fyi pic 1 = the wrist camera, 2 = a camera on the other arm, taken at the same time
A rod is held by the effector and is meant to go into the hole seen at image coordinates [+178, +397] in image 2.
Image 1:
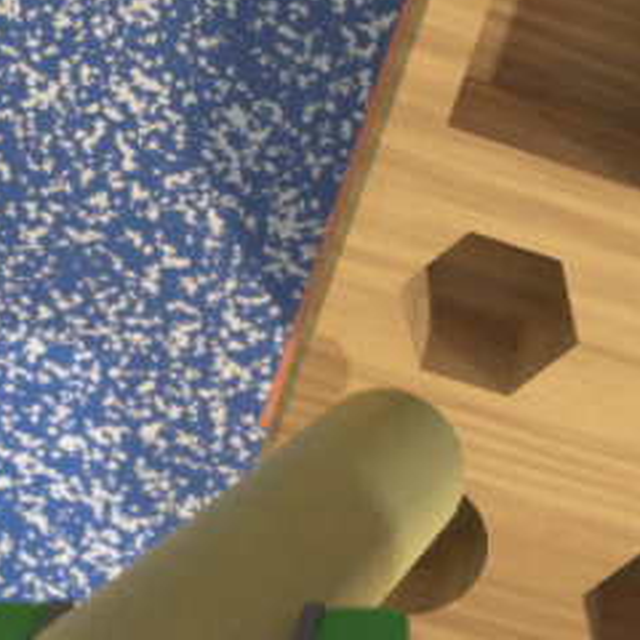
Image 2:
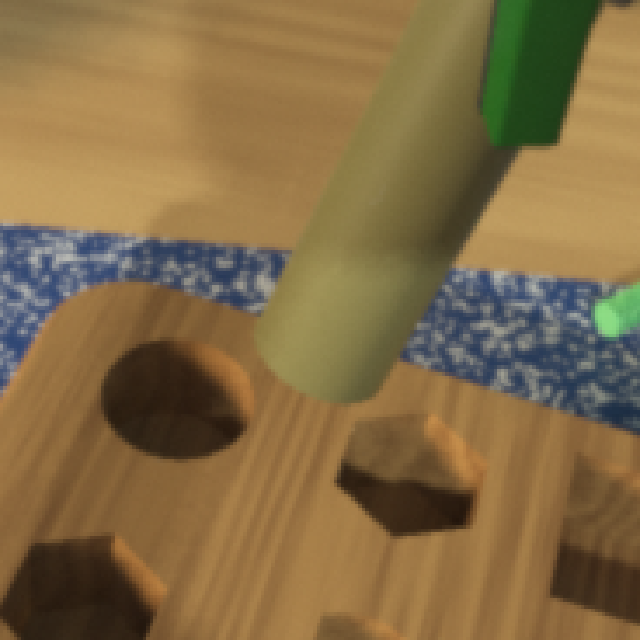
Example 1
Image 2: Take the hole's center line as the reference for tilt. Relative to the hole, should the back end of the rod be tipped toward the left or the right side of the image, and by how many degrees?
Toward the left side, 13.5 degrees

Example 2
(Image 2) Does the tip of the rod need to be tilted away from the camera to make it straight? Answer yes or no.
yes

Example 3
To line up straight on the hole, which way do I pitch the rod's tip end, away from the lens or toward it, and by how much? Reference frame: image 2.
Away from the lens, 11.7°

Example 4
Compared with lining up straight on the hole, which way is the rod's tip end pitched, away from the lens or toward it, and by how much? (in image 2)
Toward the lens, 11.7°

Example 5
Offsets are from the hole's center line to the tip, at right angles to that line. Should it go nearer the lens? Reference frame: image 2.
Yes

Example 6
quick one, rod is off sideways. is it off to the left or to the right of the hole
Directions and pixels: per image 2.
to the right

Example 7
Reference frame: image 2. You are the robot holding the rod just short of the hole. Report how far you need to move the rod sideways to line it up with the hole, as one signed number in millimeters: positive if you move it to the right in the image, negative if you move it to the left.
-13.4 mm
